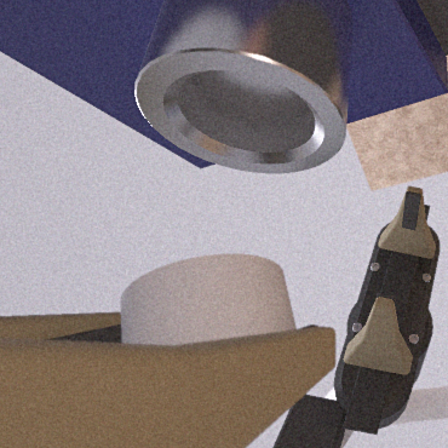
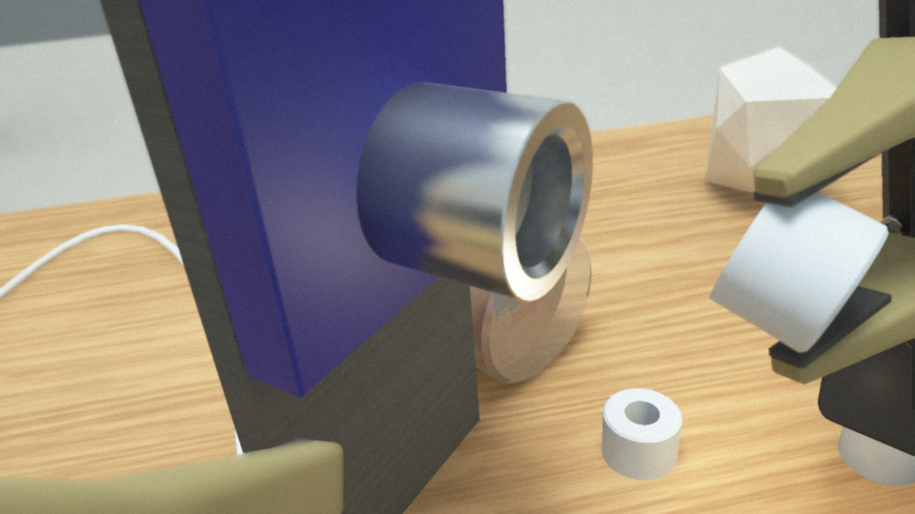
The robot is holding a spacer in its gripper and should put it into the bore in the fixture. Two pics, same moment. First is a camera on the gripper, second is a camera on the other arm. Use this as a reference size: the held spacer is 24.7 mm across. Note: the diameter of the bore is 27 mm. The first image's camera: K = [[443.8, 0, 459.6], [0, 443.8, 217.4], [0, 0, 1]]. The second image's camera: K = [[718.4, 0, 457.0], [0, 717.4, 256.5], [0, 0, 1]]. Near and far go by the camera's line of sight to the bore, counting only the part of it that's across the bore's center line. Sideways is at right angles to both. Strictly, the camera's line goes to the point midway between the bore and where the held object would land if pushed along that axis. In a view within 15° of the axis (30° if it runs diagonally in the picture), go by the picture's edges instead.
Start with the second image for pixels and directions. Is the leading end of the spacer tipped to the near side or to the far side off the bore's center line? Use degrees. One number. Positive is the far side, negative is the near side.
-4.5
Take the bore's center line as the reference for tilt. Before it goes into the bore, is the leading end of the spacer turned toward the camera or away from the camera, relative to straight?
toward
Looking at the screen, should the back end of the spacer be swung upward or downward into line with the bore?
upward
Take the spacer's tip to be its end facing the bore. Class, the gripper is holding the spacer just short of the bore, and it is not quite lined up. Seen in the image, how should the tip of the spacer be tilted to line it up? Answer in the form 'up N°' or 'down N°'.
down 18.0°
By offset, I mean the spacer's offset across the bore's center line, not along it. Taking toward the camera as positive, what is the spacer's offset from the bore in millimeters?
-0.8 mm
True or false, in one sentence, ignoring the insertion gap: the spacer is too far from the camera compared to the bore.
True, it is too far from the camera.
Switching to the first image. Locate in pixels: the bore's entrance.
(248, 123)
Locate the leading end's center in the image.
(209, 290)
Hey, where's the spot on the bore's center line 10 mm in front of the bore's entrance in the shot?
(241, 163)
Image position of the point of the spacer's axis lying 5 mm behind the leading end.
(213, 316)
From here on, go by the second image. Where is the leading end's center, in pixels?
(748, 239)
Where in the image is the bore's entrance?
(552, 204)
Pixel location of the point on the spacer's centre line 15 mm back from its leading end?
(831, 284)
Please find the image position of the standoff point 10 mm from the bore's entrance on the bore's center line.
(599, 213)
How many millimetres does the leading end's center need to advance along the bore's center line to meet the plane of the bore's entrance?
37.1 mm
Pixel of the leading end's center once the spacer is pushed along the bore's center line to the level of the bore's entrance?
(555, 199)
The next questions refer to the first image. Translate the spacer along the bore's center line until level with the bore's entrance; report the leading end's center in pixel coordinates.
(242, 121)
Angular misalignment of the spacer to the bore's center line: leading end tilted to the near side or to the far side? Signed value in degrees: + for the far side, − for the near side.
10.4
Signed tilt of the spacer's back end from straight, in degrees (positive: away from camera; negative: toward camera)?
-10.4°
